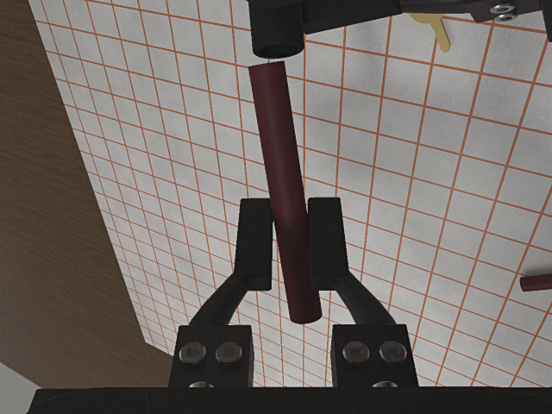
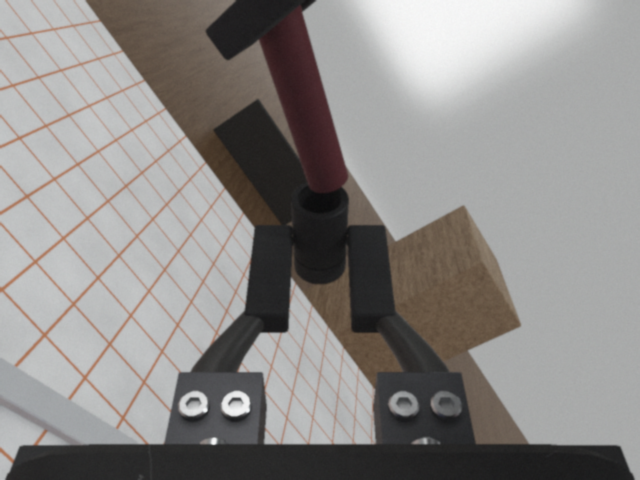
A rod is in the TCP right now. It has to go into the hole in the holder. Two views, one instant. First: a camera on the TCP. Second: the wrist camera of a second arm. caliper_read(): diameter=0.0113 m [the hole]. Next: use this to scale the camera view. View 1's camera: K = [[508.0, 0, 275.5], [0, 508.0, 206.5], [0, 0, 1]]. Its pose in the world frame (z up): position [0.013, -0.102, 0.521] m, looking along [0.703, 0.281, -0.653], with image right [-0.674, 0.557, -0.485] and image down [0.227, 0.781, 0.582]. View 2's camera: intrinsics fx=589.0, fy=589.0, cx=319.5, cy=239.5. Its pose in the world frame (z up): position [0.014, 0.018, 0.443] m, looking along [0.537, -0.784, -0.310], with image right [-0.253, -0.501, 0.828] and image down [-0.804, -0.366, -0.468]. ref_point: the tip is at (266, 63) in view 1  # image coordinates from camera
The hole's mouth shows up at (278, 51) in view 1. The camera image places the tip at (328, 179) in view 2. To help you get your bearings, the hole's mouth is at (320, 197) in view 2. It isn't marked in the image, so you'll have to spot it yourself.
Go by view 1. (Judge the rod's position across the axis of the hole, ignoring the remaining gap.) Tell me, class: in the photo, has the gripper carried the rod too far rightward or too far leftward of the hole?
It has carried it too far leftward.
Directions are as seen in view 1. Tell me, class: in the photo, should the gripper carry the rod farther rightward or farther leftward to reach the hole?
It should carry it farther rightward.
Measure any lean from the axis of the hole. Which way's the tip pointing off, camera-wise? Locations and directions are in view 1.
Toward the camera.
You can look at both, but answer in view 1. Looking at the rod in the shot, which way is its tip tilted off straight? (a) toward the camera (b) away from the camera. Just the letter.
a
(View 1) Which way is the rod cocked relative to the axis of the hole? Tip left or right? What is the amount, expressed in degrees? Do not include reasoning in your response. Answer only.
Left, 4 degrees
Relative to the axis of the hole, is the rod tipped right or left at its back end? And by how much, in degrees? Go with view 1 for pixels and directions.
Right, 4 degrees
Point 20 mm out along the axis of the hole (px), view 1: (285, 121)
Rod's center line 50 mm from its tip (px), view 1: (292, 232)
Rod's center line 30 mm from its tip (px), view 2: (295, 73)
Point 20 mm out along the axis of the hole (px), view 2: (320, 133)
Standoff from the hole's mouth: 0.3 cm
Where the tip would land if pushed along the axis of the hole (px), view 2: (328, 189)
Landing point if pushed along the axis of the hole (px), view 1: (265, 52)
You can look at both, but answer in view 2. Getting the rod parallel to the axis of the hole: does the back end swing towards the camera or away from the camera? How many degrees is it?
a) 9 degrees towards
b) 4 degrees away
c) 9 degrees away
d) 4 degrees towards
d
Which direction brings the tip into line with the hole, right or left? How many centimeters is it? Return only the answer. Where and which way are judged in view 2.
Left, 0.2 cm
